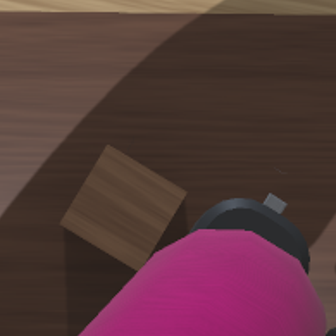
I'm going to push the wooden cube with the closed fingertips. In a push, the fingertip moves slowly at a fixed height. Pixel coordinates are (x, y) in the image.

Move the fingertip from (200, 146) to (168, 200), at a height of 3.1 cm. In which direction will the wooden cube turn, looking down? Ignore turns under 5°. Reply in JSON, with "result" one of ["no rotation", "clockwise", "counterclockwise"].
{"result": "clockwise"}
